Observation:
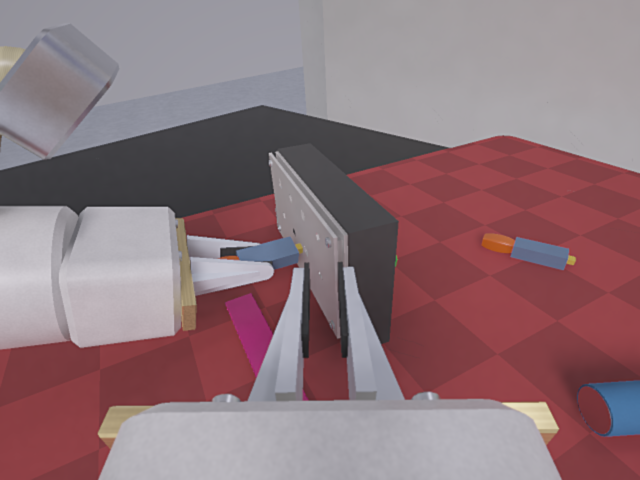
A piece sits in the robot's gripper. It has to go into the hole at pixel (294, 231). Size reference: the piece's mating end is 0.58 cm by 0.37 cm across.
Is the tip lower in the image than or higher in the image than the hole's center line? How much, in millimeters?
10.7 mm lower

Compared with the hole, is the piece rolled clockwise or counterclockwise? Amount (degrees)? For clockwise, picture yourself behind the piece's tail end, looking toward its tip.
Hard to tell from this view: somewhere between 36 degrees clockwise and 14 degrees counterclockwise. I'd look again from closer, or from another side.

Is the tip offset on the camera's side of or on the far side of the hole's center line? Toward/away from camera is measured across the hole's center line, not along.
camera's side

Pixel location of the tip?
[301, 247]

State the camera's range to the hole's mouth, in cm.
23.7 cm

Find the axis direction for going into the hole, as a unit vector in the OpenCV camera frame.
[0.94, -0.23, 0.26]

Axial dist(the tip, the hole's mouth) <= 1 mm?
yes

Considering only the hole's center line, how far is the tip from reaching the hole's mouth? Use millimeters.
0.3 mm

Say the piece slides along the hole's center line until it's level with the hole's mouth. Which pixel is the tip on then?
[302, 247]
